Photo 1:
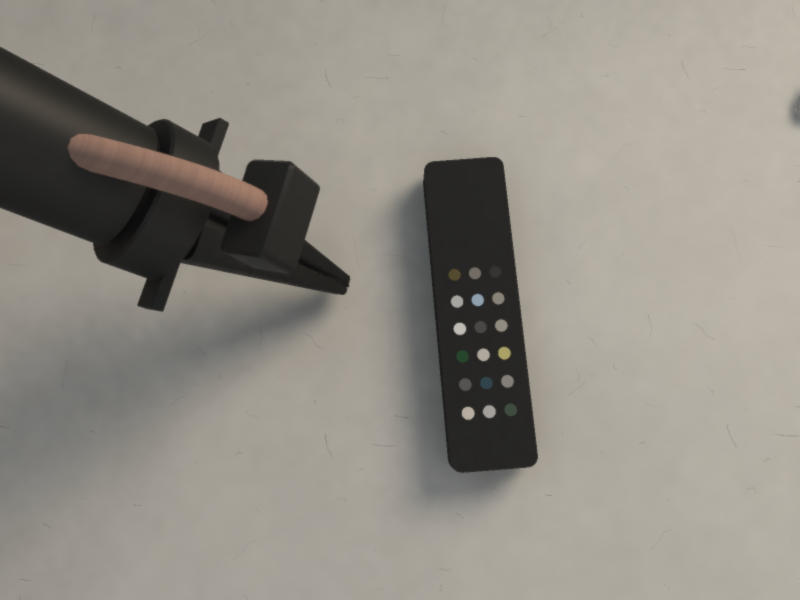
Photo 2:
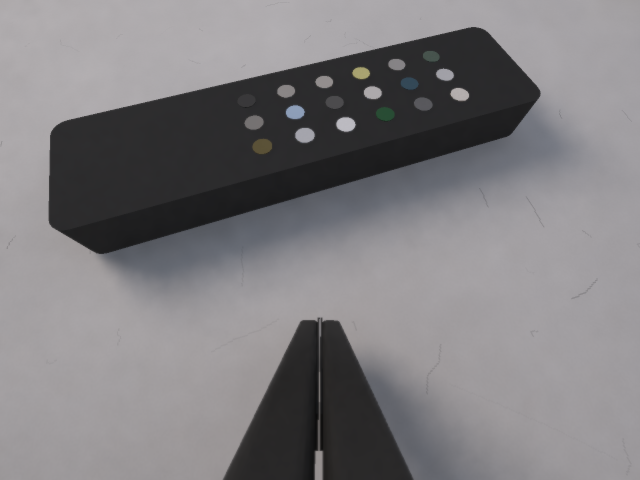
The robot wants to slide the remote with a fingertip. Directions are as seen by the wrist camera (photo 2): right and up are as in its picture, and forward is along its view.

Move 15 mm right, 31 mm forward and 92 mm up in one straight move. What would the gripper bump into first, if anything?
The remote
